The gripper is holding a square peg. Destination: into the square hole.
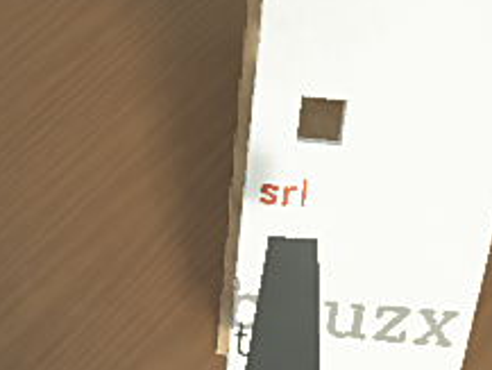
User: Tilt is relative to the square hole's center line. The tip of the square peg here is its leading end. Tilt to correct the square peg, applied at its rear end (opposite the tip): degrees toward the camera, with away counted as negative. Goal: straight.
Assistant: -2.6°
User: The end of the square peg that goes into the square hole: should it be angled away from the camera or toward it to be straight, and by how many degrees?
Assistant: Toward the camera, 2.6°
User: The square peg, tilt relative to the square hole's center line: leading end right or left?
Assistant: right
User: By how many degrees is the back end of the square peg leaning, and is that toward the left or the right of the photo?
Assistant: 4.5°, toward the left.
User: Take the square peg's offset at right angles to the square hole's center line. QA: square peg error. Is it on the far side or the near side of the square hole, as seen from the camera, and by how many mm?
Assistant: Far side, 18 mm
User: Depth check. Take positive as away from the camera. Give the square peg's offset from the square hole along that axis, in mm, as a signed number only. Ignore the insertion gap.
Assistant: +18
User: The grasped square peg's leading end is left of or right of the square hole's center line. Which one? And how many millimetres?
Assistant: left, 13 mm
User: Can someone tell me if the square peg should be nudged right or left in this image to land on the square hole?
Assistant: It should be nudged right.
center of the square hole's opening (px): [321, 121]
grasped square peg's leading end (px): [292, 260]
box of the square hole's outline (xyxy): [295, 95, 347, 146]
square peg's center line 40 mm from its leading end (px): [283, 366]
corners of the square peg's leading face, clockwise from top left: [268, 235], [318, 238], [315, 284], [266, 282]
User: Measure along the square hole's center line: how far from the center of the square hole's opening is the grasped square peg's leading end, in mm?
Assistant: Can't tell exactly when looking along the axis: about 18 to 35 mm. A side view would help.
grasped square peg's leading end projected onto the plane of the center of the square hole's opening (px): [285, 218]
